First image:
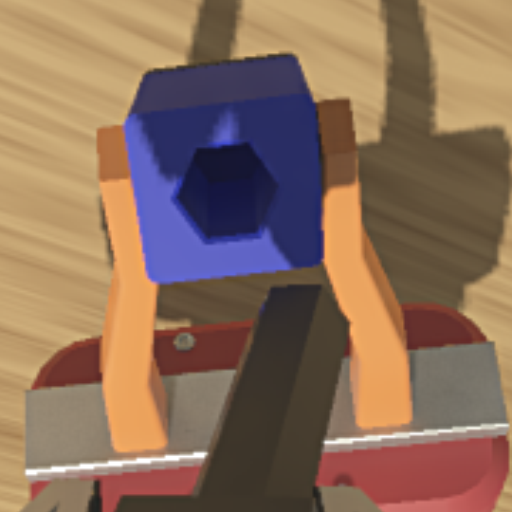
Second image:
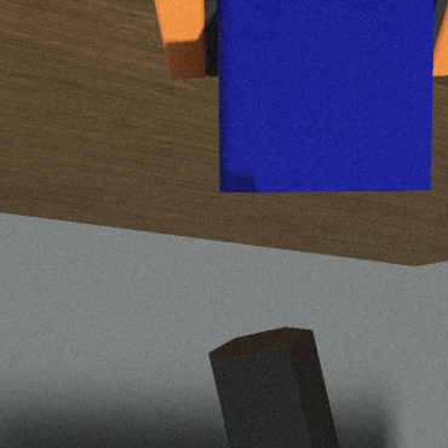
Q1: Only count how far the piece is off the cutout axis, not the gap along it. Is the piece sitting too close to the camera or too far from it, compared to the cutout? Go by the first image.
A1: Too far
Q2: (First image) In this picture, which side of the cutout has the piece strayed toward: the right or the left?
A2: It has strayed toward the right.
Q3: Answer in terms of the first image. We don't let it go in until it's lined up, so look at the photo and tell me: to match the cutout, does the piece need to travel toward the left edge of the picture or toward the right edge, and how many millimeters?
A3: Toward the left edge, 8.1 mm
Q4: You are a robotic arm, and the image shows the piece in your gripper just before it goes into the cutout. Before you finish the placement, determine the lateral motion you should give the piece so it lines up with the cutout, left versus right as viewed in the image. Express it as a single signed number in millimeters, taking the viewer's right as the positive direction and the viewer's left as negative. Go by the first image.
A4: -8.1 mm
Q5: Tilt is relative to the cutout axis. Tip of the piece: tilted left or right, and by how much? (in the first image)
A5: Right by 12°
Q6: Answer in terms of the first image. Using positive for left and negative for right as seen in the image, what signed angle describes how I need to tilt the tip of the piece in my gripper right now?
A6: 12°
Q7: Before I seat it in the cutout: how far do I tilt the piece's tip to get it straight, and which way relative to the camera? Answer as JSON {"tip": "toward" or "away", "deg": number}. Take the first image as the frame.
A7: {"tip": "away", "deg": 7}
